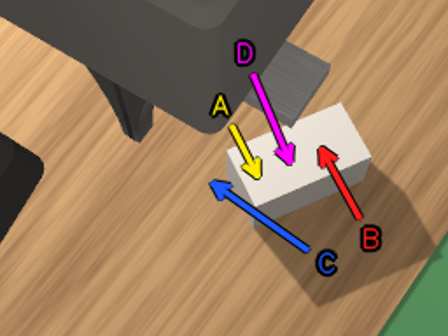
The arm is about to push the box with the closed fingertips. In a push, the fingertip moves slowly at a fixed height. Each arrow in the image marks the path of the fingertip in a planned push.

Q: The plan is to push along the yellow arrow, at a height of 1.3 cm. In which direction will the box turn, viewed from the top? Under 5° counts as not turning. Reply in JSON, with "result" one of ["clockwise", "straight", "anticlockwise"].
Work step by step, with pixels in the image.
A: The push goes from [232, 127] to [257, 175].
In the image, it goes mostly down.
The center of mass is at [296, 165].
The push's line passes left of the center of mass.
Pushing down, left of the center of mass, turns it counterclockwise.
Answer: {"result": "anticlockwise"}
